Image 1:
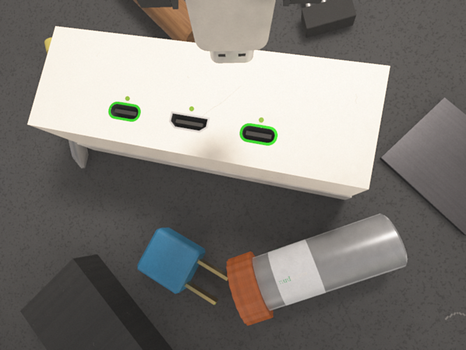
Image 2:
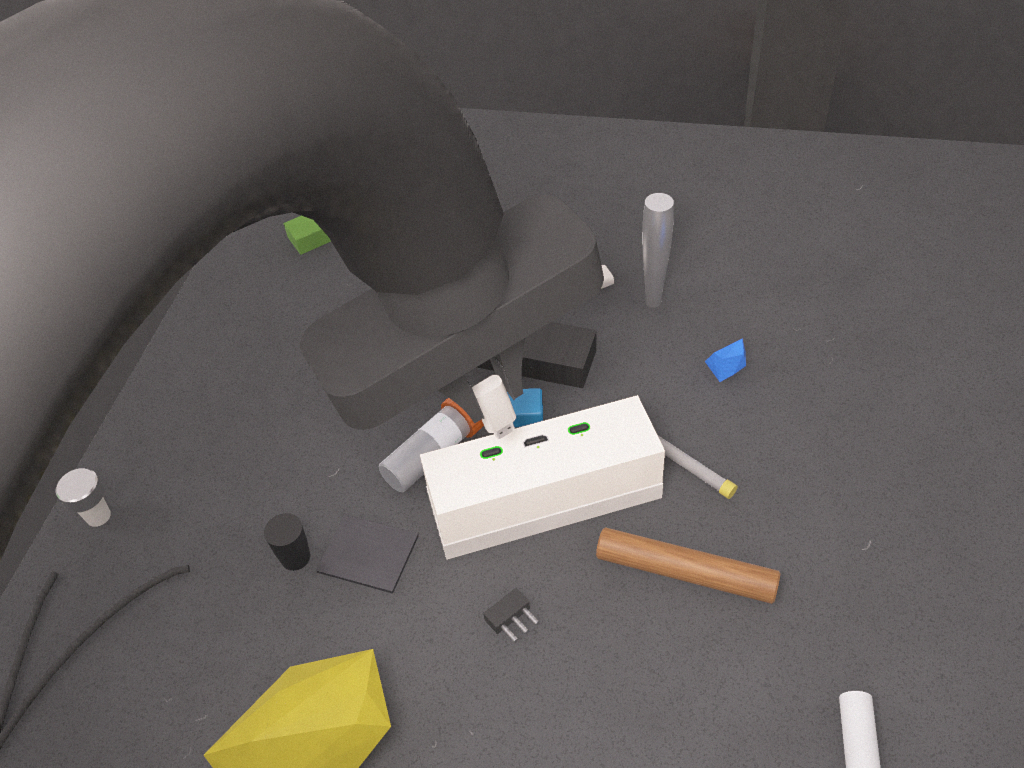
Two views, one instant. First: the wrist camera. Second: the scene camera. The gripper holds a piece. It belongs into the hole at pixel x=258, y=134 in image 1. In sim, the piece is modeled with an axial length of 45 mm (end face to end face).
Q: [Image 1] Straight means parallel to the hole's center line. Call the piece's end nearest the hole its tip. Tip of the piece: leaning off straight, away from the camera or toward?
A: Away

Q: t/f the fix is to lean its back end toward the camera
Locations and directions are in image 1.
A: false

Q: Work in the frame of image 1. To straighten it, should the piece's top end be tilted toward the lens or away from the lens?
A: Away from the lens, 4 degrees.

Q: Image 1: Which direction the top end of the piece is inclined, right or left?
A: It is inclined to the right.

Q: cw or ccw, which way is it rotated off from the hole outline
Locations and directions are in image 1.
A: ccw

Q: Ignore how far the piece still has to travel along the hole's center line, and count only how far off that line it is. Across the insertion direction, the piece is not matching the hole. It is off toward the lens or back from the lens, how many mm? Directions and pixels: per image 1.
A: Back from the lens, 15 mm.

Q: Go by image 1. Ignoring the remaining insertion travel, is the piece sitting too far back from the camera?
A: Yes.
